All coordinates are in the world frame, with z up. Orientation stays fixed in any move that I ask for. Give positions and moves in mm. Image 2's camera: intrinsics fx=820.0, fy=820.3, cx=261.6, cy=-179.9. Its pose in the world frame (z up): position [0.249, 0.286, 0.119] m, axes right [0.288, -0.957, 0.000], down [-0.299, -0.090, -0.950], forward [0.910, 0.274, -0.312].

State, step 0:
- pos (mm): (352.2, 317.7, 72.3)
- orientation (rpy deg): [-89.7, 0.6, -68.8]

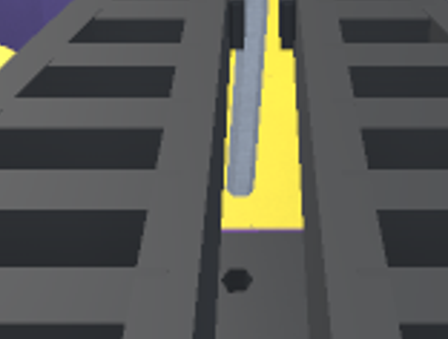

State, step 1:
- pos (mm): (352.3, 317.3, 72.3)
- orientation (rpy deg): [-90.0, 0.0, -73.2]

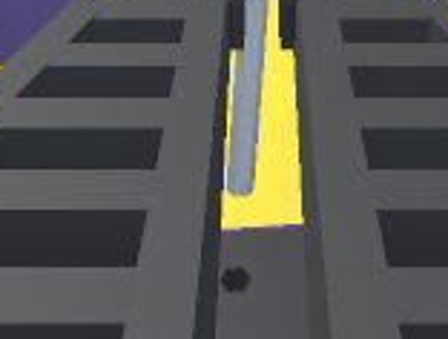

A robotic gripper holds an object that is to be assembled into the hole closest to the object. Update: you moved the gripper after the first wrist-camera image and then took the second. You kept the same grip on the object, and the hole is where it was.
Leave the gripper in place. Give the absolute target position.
(352.3, 317.3, 72.3)
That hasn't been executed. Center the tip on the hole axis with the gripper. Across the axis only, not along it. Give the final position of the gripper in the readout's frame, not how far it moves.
(352.7, 318.3, 72.3)
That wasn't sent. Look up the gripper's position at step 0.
(352.2, 317.7, 72.3)
